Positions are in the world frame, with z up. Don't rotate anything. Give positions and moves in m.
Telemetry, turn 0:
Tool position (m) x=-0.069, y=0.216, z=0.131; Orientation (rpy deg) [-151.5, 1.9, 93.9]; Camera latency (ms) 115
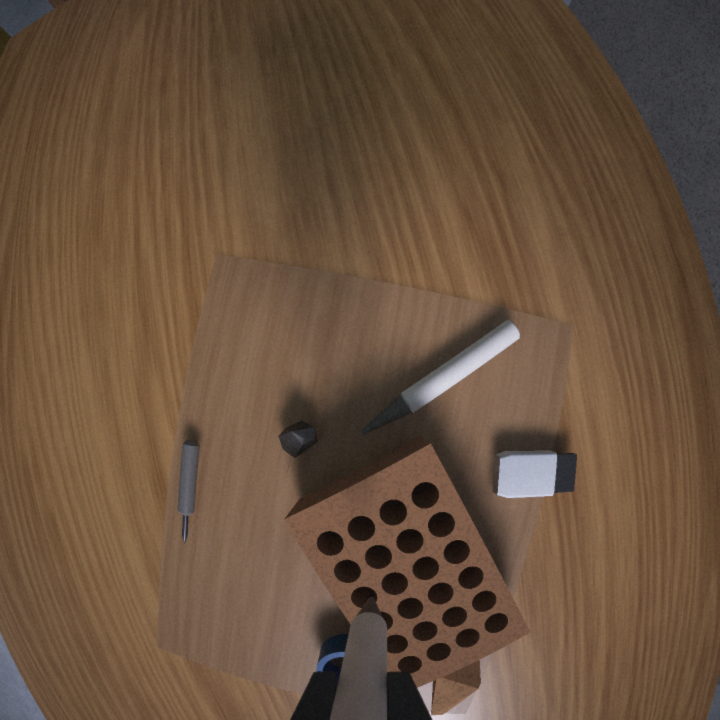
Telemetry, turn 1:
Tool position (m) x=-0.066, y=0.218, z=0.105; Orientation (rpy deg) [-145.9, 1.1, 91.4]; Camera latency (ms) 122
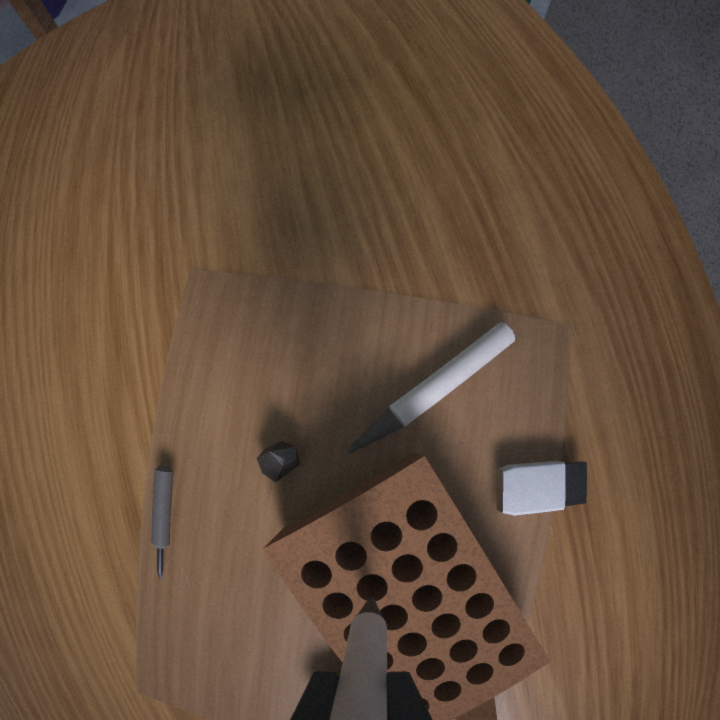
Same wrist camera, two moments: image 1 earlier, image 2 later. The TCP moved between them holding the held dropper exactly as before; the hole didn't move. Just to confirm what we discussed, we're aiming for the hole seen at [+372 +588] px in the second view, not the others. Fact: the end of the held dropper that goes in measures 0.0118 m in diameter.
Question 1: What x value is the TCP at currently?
-0.066 m
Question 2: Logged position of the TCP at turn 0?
x=-0.069, y=0.216, z=0.131
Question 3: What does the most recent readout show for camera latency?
122 ms
